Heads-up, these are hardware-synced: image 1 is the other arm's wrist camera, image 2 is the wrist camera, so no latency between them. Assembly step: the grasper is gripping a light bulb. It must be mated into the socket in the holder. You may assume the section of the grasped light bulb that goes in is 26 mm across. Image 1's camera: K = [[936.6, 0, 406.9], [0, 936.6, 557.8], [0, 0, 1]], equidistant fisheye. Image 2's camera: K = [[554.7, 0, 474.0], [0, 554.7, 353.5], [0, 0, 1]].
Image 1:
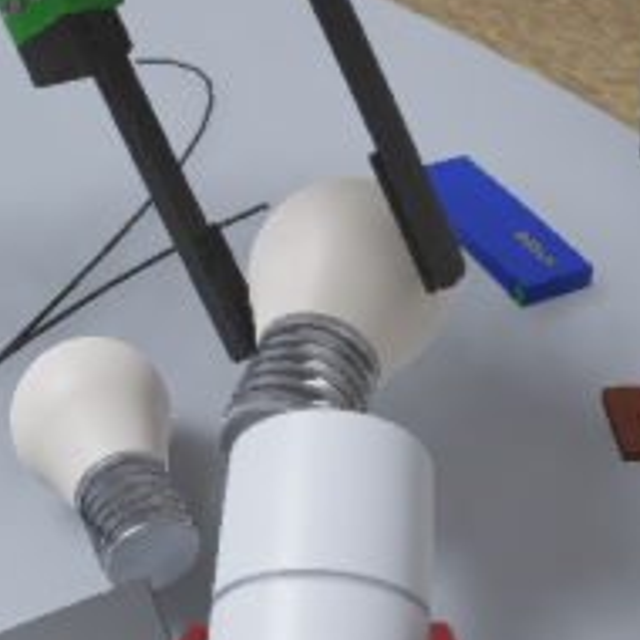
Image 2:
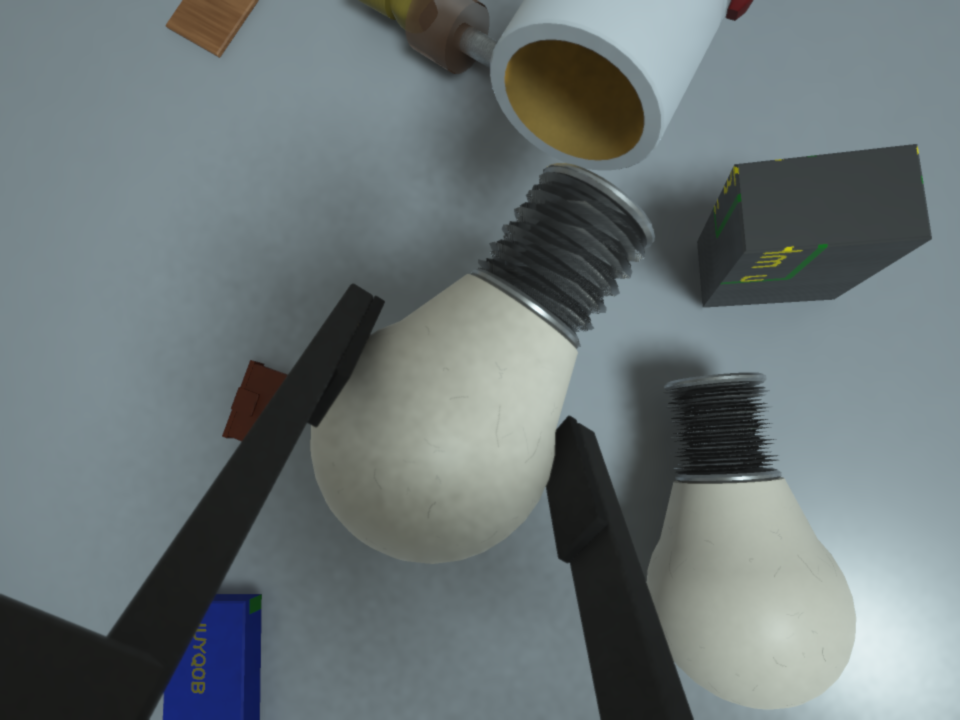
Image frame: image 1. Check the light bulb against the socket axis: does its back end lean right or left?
Right

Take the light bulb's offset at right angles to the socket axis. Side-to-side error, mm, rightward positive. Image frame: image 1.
-9.0 mm

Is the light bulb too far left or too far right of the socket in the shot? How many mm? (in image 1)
Left, 9.0 mm

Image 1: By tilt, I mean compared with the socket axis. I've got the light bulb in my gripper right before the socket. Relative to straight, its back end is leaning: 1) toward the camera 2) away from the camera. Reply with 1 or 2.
2

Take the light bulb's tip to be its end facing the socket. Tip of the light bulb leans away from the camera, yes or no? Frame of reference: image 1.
No

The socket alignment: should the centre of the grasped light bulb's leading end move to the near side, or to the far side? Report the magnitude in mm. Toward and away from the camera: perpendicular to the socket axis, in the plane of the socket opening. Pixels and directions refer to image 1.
13.1 mm to the near side

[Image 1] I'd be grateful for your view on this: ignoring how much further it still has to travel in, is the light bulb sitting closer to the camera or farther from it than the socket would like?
farther
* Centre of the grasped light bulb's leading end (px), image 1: (281, 454)
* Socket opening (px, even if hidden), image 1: (331, 465)
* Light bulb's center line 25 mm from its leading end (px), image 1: (316, 365)
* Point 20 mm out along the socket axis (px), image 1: (339, 370)
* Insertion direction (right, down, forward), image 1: [-0.02, 0.90, -0.43]
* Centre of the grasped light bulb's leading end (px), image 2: (600, 203)
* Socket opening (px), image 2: (571, 106)
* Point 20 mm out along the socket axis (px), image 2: (521, 193)
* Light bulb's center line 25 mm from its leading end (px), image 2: (524, 309)
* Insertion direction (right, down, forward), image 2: [0.47, -0.86, 0.22]
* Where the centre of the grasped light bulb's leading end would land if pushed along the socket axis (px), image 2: (620, 166)
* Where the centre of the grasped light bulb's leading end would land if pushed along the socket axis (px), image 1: (277, 498)
